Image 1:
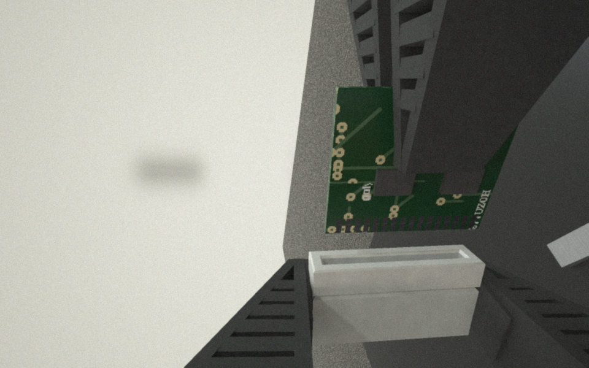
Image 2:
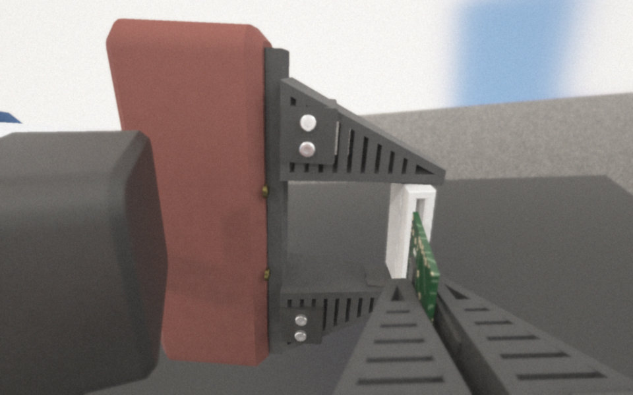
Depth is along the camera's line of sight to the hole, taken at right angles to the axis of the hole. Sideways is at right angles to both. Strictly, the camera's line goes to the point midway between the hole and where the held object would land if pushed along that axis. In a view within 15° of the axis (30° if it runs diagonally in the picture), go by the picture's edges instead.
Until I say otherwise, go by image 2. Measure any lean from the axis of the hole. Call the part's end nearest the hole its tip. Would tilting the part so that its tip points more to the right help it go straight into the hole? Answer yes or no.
no

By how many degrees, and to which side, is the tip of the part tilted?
8° to the right

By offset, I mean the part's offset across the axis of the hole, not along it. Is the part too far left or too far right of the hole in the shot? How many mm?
Left, 4 mm

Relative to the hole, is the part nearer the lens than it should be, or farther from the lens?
Nearer

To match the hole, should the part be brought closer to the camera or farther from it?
Farther

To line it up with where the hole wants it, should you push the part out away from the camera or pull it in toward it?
Push out
